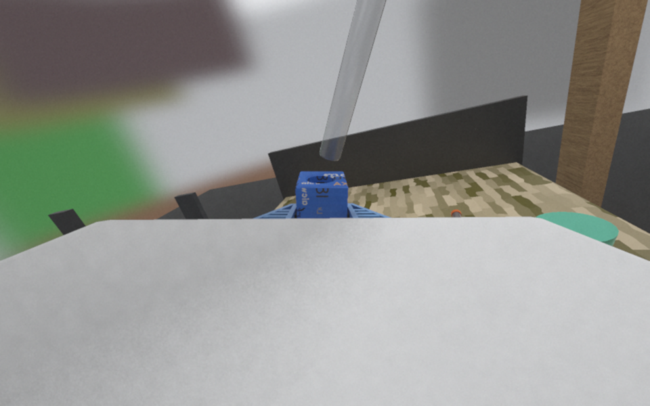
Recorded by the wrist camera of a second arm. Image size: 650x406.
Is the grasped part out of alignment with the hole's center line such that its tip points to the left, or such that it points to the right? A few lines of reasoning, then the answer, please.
Tip at [329, 157]
50 mm back along its center line: [356, 57]
If it were straight, that would be at [330, 54]
The difference has a component of 25.6 px to the right
At about 2.09 px/mm, that's 25.6 / 2.09 = 12.2 mm
Its rear end leans asin(12.2 / 50) = 14° that way, so its tip points to the left
So: Left
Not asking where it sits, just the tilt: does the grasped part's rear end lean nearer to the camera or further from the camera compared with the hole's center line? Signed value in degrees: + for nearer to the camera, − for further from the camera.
6
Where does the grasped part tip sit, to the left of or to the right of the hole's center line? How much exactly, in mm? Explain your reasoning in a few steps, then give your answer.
Tip at [329, 157], hole at [320, 178]
Gap along the axis ≈ 6.8 mm
Pushed straight in, it lands at [329, 168]
Its miss has a component of 8.6 px to the right
Scale that way ≈ 1.82 px/mm
Offset = 8.6 / 1.82 = 4.7 mm
So: 4.7 mm right
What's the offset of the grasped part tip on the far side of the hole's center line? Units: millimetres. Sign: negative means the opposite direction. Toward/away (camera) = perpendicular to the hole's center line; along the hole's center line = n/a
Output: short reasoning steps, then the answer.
Tip at [329, 157], hole at [320, 178]
Gap along the axis ≈ 6.8 mm
Pushed straight in, it lands at [329, 168]
Its miss has a component of 9.7 px further from the camera
Scale that way ≈ 0.52 px/mm
Offset = 9.7 / 0.52 = 18.7 mm
So: 18.7
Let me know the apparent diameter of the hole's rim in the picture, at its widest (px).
28
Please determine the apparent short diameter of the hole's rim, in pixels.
8
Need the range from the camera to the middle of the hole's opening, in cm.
11.8 cm
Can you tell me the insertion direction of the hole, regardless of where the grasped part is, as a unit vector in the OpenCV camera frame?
[0.00, 0.91, 0.41]
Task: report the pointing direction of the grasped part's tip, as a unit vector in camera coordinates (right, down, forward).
[-0.24, 0.84, 0.48]
